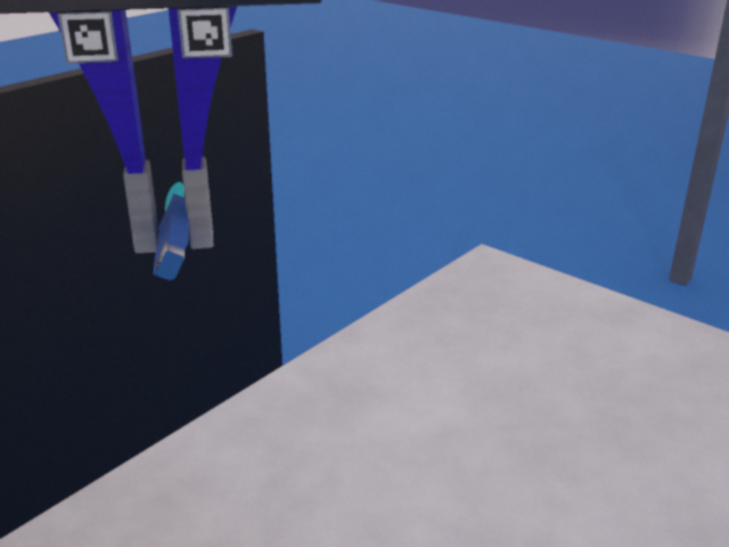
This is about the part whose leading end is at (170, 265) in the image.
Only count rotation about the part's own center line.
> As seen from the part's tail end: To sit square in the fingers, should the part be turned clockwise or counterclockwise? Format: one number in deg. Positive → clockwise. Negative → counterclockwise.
27
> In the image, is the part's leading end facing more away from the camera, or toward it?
toward
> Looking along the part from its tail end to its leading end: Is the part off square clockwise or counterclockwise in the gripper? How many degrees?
counterclockwise, 27 deg
